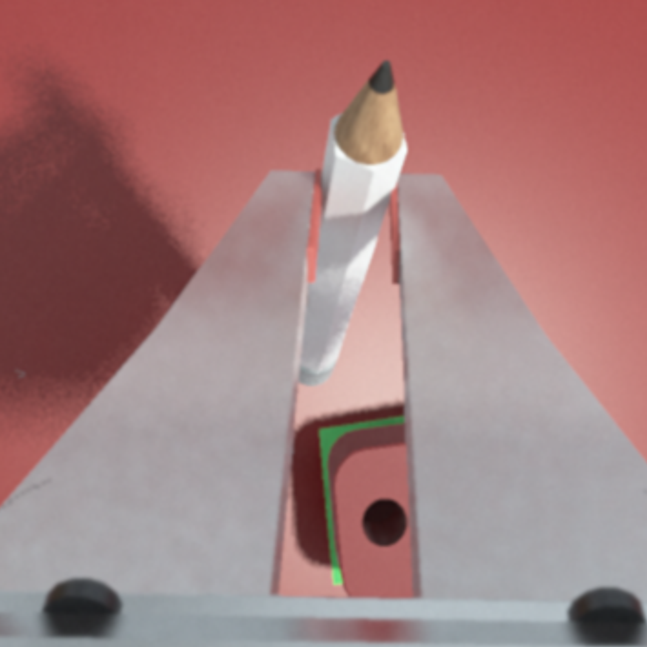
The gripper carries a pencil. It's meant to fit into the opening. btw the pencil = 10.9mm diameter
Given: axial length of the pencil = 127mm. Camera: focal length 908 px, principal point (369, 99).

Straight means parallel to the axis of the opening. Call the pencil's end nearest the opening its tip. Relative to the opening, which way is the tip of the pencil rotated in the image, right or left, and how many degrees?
Left, 1.7 degrees
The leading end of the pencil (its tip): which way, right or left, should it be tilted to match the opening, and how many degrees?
Right, 1.7°
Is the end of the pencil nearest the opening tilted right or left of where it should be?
left
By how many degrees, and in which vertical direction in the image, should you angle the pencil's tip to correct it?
21.6° up
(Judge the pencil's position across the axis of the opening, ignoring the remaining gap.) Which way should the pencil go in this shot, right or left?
It should go right.
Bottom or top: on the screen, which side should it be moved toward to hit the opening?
bottom
